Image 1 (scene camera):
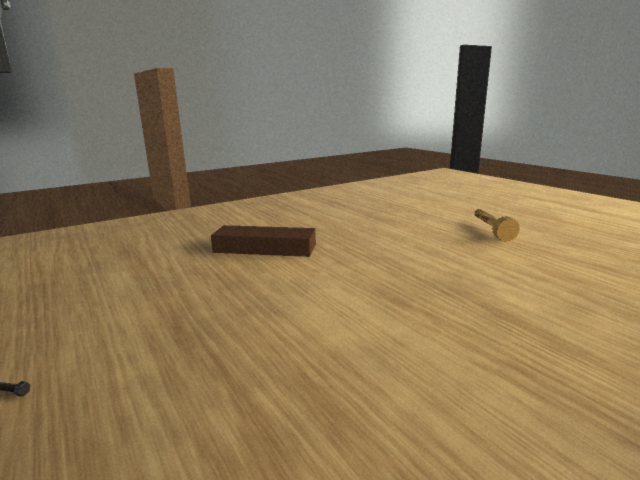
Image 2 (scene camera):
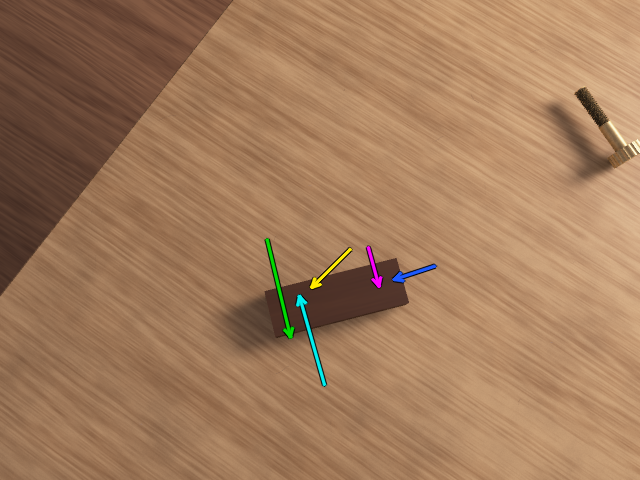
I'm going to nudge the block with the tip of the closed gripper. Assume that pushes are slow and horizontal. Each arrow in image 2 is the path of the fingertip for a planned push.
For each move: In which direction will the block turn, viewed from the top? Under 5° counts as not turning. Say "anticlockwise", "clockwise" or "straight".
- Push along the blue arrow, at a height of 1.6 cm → straight
